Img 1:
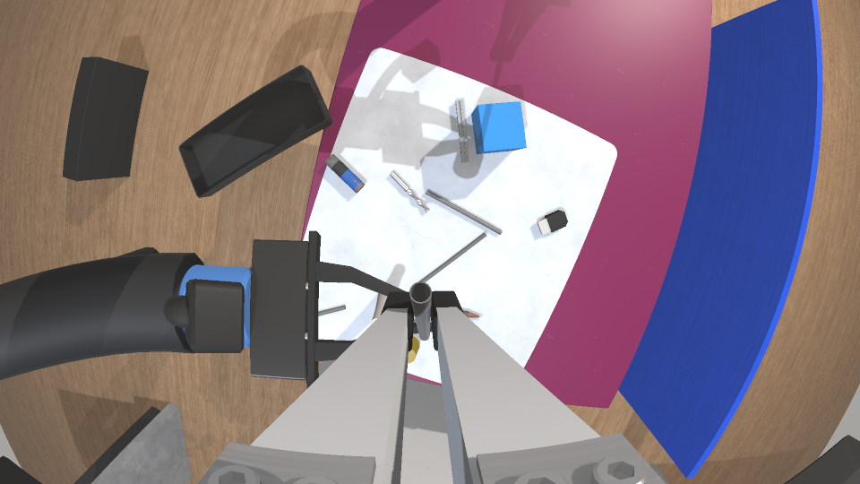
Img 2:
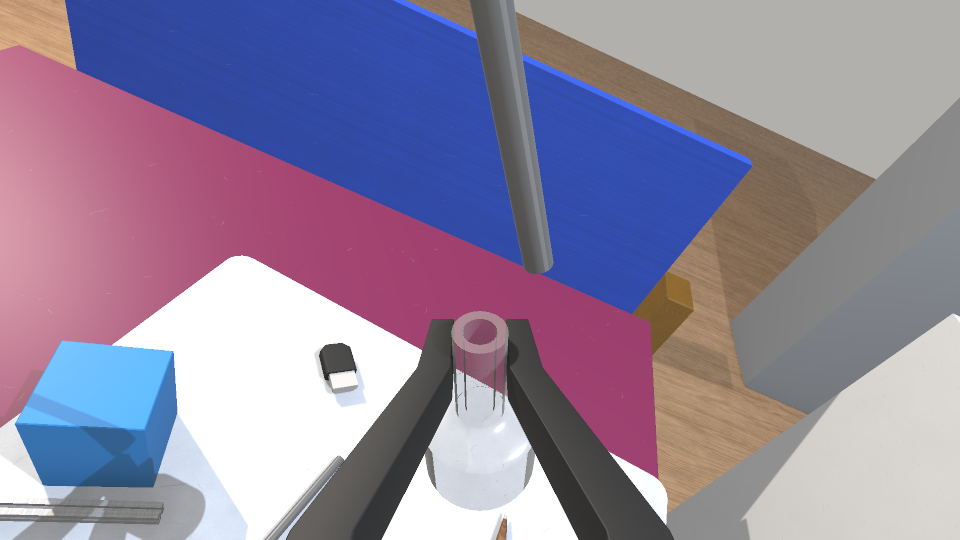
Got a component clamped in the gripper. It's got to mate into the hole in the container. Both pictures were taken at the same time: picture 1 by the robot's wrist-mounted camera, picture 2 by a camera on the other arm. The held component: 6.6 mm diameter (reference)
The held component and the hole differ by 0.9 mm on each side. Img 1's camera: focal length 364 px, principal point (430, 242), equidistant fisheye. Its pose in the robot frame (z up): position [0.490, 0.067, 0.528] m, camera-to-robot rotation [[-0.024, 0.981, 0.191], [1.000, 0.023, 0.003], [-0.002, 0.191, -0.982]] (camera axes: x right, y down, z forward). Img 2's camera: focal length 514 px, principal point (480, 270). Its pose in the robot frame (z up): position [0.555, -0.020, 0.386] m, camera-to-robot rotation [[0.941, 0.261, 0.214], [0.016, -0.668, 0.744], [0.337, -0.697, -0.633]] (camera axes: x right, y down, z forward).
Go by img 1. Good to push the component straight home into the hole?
Not yet. Swing the component's tail end 12° down in the image, pivoting on its tip. Move the component 3 mm left and 13 mm up in the image. Then slide it straight in.
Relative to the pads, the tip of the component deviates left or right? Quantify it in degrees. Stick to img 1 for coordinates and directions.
1° right
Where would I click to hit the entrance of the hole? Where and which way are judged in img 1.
(420, 314)
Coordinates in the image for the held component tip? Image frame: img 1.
(424, 335)
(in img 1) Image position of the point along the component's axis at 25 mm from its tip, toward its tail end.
(424, 331)
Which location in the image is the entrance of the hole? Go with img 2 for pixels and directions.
(480, 331)
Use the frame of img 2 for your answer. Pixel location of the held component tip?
(538, 263)
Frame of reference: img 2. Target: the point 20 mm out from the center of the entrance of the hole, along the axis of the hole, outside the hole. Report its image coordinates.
(480, 268)
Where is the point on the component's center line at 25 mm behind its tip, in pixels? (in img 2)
(520, 166)
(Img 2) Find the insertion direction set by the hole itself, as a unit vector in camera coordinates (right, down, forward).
[0.00, 0.75, 0.66]
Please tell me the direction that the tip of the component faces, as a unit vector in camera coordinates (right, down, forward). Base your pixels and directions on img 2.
[0.20, 0.73, 0.66]
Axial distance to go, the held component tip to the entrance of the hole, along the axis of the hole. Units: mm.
19 mm
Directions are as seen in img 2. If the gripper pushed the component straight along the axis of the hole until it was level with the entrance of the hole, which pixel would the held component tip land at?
(532, 322)
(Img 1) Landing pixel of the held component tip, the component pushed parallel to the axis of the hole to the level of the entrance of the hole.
(424, 332)
